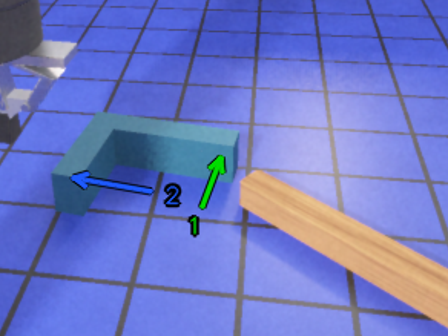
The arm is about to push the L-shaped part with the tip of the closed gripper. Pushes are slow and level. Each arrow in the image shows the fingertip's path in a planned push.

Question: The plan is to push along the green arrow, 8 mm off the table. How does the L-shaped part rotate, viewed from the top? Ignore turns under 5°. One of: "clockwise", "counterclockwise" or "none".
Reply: counterclockwise

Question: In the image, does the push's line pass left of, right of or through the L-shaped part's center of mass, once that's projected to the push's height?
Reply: Right of it

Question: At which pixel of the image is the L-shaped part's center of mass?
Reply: [135, 153]

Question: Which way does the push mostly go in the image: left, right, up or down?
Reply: up

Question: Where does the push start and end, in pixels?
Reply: From [202, 206] to [220, 158]
